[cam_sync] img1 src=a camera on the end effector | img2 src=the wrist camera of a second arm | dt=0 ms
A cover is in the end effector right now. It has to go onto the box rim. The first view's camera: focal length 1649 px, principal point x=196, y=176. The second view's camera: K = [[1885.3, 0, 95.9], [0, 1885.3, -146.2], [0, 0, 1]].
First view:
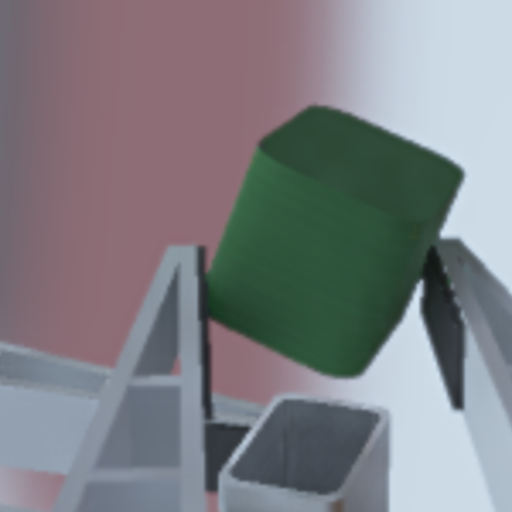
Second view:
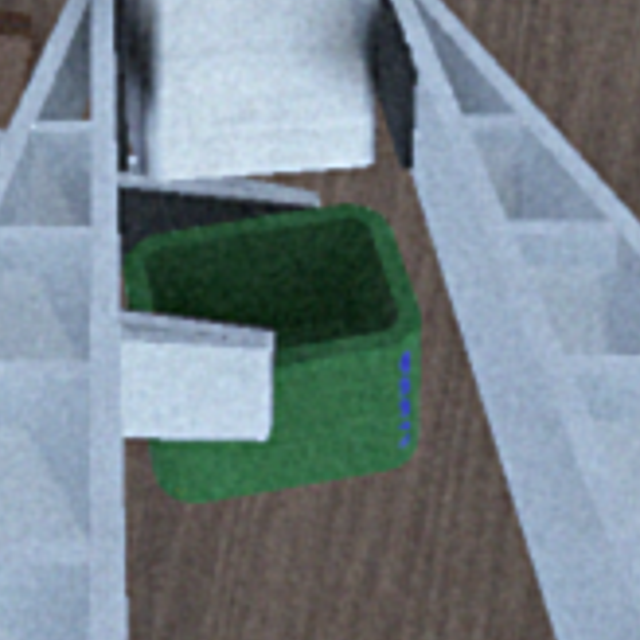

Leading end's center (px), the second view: x=268, y=288

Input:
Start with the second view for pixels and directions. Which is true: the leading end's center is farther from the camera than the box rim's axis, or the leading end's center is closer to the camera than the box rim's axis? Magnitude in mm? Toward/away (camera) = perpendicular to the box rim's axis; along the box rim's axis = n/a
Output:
0.4 mm closer
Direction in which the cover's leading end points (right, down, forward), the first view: [-0.33, 0.88, 0.34]

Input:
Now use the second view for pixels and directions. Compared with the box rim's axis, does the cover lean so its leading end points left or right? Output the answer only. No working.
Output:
Left

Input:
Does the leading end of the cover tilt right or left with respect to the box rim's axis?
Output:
Left
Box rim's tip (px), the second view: x=248, y=141
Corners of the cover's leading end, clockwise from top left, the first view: x=184, y=309, x=263, y=240, x=410, y=310, x=352, y=391
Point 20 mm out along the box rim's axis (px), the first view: x=306, y=260
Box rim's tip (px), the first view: x=307, y=443
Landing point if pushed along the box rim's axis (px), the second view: x=269, y=143
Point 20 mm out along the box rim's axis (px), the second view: x=247, y=347
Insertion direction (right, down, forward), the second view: [-0.02, -0.96, -0.28]
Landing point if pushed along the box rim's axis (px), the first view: x=305, y=434

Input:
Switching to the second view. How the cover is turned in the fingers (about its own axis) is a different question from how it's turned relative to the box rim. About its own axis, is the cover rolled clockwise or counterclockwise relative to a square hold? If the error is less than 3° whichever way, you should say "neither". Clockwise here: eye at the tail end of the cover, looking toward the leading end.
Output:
Clockwise

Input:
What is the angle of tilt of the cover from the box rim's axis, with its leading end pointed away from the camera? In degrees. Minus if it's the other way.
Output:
-21

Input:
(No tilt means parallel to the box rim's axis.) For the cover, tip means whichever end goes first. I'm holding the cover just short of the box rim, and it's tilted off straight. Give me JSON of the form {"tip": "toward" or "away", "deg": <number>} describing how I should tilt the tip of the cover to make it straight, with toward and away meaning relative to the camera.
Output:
{"tip": "away", "deg": 21}
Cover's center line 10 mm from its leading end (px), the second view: x=272, y=361
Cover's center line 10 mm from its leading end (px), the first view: x=340, y=221
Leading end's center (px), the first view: x=304, y=310

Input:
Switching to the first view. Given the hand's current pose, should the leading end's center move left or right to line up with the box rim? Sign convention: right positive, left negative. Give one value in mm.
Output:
0.2

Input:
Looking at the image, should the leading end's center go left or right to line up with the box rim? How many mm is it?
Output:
0.2 mm right

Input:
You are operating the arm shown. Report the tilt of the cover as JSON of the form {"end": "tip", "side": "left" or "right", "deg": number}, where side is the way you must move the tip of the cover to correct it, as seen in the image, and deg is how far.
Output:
{"end": "tip", "side": "right", "deg": 21}

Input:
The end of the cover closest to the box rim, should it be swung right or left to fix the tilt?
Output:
It should be swung right.
